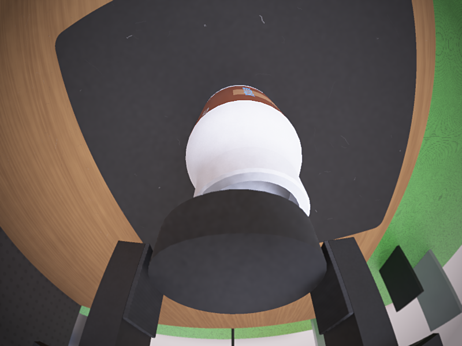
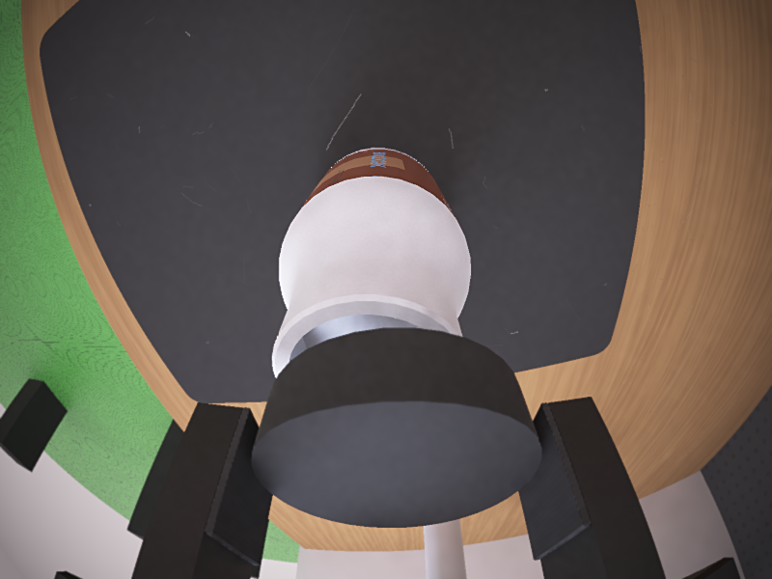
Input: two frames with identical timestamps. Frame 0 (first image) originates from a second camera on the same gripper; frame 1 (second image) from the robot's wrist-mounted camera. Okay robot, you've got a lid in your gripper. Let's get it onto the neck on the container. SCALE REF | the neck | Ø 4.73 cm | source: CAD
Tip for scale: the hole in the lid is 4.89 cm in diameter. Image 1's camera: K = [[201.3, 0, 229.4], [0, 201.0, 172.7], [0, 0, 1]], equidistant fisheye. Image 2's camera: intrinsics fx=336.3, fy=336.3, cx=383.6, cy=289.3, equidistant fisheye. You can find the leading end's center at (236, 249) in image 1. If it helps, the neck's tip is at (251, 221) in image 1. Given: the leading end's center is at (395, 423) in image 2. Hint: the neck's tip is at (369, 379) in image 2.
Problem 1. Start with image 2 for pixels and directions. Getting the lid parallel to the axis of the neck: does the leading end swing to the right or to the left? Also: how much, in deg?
0°

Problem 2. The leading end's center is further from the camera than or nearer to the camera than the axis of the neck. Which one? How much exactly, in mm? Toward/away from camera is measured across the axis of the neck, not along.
0.5 mm nearer
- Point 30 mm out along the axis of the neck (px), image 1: (258, 293)
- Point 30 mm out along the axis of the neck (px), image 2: (364, 499)
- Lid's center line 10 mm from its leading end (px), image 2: (396, 465)
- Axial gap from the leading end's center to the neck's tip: 13.0 mm
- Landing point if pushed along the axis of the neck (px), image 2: (394, 378)
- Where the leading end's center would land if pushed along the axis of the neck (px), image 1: (236, 222)

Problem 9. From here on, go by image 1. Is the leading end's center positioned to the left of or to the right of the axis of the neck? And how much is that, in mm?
5.9 mm left

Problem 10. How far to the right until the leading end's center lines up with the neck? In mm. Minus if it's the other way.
5.9
